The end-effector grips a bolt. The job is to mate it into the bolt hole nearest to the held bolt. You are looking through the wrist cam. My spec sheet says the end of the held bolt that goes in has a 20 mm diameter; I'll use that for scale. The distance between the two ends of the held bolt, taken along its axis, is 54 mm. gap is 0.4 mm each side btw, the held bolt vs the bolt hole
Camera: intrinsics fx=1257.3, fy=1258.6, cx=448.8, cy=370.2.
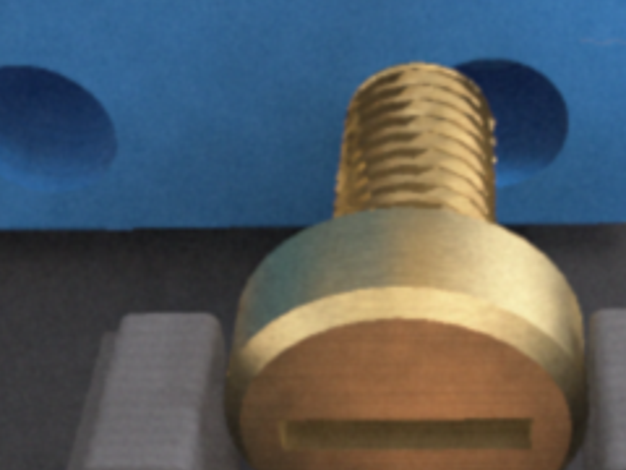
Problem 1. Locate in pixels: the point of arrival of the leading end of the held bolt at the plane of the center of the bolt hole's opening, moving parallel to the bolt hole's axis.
(419, 120)
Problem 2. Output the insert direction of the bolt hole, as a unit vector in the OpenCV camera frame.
[0.01, -0.74, 0.67]
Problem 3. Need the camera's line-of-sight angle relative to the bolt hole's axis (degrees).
37°
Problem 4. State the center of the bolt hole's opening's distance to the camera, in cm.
17.0 cm
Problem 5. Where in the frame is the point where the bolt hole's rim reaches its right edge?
(568, 126)
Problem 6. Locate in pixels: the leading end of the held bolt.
(419, 121)
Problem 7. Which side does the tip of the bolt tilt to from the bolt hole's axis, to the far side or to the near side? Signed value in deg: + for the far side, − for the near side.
0
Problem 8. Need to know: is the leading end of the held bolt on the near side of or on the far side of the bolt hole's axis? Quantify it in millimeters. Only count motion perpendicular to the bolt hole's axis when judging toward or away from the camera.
near side, 1 mm
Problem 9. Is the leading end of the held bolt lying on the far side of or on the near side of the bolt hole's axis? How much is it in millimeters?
near side, 1 mm
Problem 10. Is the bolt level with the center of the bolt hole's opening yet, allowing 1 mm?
yes
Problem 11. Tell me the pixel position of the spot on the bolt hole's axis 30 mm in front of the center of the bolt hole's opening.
(493, 282)
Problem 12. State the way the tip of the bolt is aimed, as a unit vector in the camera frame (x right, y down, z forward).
[0.01, -0.74, 0.68]
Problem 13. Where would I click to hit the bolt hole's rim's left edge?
(412, 124)
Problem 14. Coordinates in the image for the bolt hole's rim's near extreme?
(493, 58)
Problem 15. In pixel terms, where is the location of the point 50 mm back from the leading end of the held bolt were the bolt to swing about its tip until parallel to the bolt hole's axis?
(406, 410)
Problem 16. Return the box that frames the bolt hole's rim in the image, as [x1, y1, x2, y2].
[412, 58, 568, 186]
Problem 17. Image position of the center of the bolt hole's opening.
(490, 125)
